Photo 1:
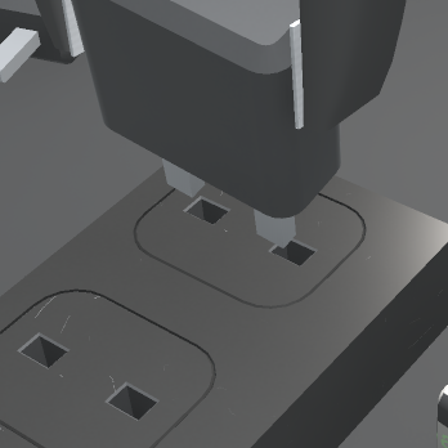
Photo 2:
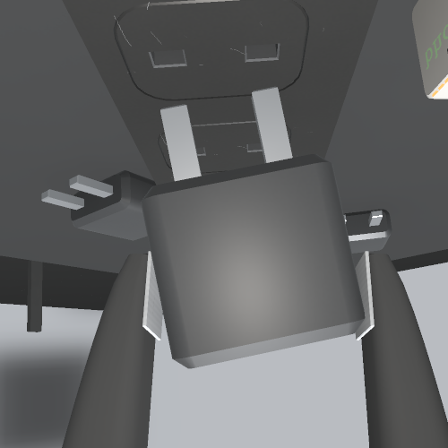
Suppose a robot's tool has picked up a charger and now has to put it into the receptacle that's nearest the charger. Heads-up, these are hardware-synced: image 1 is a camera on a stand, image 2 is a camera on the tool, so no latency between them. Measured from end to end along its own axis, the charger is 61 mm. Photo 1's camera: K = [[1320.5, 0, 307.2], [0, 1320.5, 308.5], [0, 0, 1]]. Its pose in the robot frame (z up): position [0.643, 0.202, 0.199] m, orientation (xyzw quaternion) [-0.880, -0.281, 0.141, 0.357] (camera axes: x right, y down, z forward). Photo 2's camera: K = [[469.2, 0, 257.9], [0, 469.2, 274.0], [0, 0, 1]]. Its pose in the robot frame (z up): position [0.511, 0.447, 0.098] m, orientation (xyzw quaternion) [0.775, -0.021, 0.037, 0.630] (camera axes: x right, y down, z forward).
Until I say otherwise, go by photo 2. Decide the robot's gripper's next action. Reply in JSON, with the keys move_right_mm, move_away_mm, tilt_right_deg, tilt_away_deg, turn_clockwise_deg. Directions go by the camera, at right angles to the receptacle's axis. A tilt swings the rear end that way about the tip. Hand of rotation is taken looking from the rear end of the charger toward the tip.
{"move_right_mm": -0.1, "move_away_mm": -4.7, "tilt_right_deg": -7, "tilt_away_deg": -9, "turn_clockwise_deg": 1}
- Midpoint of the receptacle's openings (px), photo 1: (249, 229)
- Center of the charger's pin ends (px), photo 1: (230, 210)
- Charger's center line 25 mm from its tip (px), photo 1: (217, 124)
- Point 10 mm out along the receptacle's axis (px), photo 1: (245, 191)
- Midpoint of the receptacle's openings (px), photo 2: (215, 56)
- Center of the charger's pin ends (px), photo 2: (219, 100)
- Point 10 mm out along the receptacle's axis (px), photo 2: (218, 94)
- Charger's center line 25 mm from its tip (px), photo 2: (240, 201)
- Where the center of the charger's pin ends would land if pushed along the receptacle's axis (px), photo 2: (216, 68)
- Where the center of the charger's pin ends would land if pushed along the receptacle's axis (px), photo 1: (234, 243)

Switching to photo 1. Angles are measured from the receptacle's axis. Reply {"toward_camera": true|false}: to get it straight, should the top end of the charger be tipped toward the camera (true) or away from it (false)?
{"toward_camera": false}

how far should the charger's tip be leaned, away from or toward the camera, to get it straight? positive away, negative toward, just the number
-12°
